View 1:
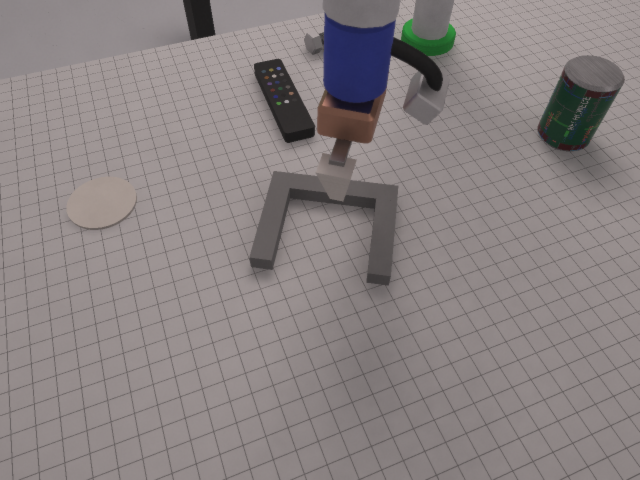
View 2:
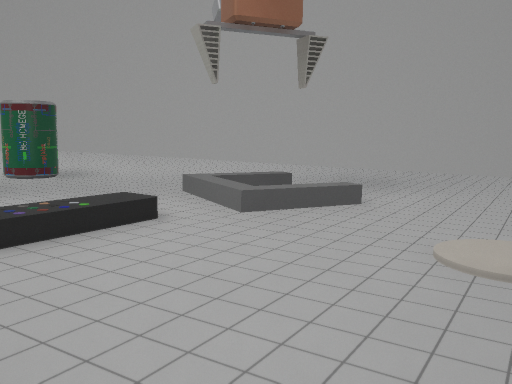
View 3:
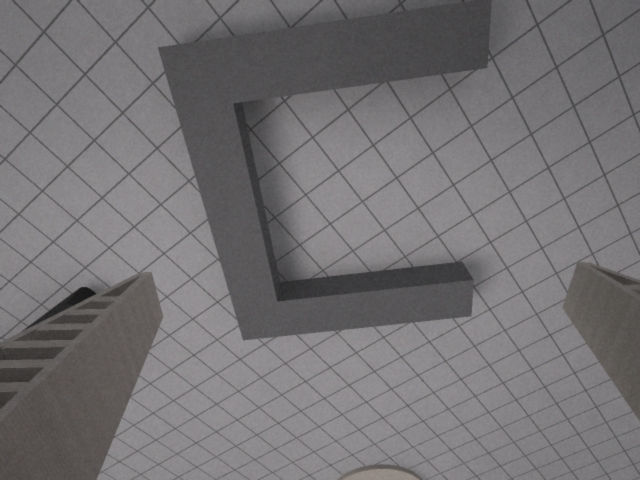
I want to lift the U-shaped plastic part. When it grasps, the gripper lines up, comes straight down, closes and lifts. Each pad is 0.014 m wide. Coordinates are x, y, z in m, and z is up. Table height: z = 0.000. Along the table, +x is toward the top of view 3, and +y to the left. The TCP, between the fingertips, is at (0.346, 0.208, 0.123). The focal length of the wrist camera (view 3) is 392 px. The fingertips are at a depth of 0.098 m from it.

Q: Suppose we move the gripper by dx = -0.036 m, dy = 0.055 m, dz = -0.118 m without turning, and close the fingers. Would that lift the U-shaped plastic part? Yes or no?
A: Yes

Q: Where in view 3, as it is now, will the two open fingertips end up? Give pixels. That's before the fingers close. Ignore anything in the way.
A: (148, 223) and (332, 218)
